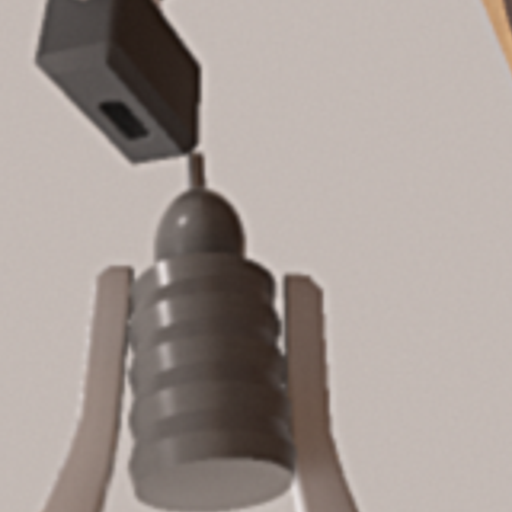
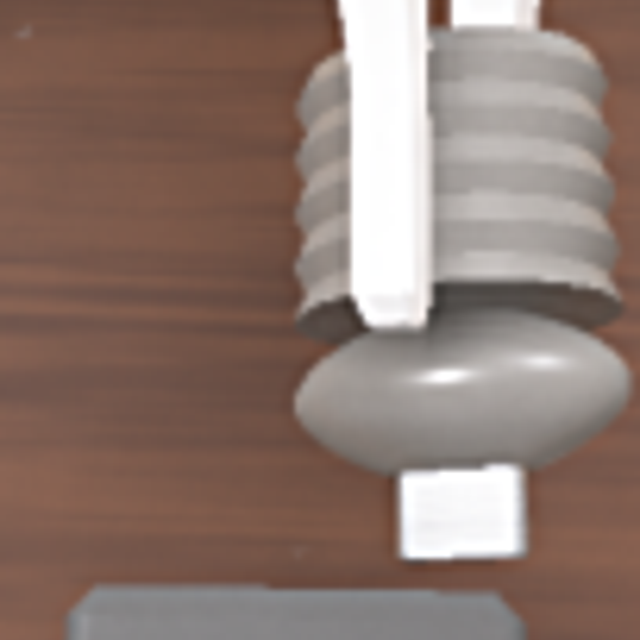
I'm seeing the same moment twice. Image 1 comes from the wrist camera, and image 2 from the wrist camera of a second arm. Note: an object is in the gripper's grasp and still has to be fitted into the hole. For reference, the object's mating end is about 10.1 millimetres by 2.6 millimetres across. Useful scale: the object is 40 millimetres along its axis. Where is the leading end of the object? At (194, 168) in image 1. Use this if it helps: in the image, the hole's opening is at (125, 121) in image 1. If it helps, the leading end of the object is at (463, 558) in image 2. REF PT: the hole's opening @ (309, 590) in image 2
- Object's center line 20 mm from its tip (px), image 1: (203, 306)
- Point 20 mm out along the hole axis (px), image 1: (110, 260)
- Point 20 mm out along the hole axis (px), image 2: (312, 313)
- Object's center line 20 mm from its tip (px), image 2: (455, 303)
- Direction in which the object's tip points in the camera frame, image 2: [-0.01, 0.90, -0.43]
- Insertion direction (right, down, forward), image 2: [-0.02, 0.94, -0.34]
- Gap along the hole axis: 2.7 mm
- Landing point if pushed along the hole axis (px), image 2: (464, 595)
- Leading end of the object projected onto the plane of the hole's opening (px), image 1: (195, 151)
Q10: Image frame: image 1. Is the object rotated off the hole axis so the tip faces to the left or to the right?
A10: Left
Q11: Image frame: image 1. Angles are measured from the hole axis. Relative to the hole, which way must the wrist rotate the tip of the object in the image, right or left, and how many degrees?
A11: Right, 5 degrees
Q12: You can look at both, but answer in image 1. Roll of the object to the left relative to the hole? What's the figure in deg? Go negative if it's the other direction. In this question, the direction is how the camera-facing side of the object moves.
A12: -23
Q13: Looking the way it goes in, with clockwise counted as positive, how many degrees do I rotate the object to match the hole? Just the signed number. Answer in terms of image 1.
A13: -23
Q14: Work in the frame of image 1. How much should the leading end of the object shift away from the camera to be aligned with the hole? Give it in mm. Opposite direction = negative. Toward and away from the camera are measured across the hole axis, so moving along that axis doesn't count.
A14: -7.8
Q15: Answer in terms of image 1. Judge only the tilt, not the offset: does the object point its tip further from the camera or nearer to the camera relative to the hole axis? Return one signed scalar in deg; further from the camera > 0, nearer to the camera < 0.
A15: 3
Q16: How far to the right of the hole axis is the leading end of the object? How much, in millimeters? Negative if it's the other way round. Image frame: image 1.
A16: 10.9
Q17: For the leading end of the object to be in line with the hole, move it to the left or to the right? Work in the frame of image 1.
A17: Left
